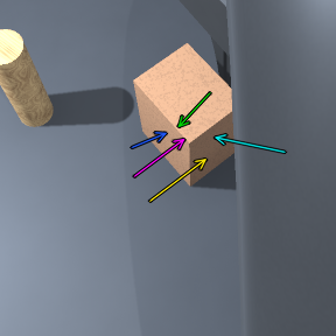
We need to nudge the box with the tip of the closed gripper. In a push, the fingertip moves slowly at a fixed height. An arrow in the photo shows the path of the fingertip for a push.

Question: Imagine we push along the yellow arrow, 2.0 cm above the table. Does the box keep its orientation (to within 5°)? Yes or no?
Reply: No
